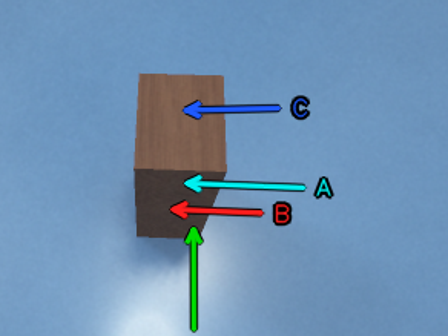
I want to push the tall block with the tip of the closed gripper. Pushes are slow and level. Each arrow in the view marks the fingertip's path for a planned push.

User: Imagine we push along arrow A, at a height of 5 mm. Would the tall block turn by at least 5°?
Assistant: Yes
